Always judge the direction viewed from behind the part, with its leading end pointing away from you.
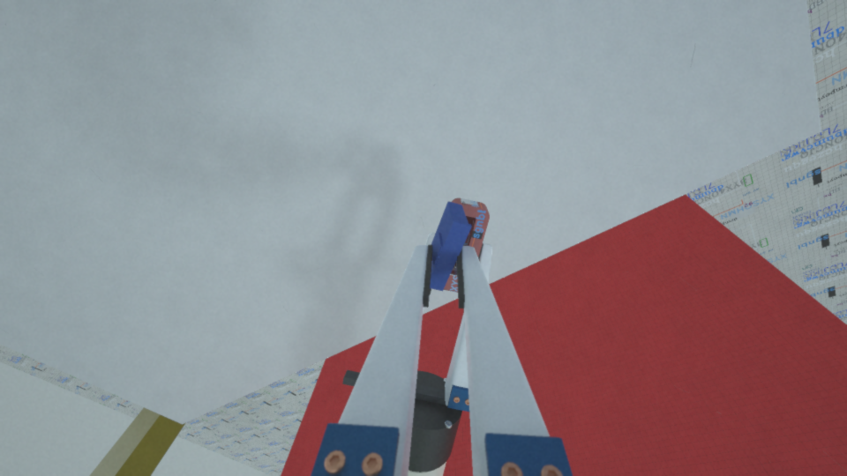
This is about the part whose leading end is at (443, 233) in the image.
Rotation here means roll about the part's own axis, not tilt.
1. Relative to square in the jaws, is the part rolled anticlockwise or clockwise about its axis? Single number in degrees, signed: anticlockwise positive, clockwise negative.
-19
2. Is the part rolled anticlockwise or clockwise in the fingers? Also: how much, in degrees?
clockwise, 19°
